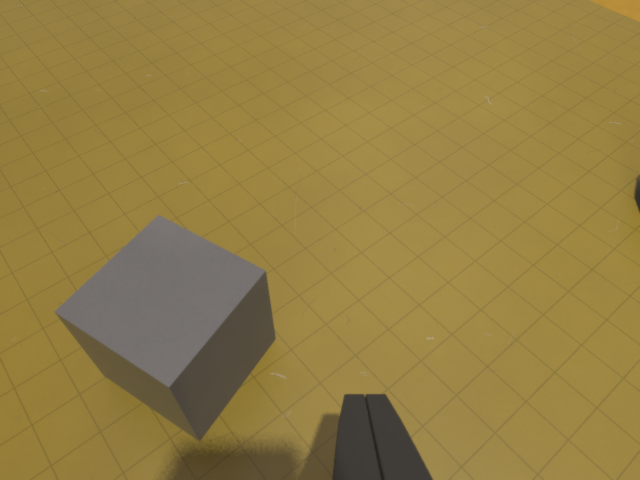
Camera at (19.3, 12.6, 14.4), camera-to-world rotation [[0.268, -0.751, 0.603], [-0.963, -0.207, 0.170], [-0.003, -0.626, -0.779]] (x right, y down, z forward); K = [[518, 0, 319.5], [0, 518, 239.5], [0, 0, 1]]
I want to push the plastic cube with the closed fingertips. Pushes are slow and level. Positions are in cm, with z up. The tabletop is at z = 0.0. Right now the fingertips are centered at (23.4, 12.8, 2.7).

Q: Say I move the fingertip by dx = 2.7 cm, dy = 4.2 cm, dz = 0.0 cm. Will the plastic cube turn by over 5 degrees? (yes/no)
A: yes

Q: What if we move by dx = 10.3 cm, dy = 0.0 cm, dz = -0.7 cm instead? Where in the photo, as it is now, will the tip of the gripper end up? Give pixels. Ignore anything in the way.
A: (425, 153)
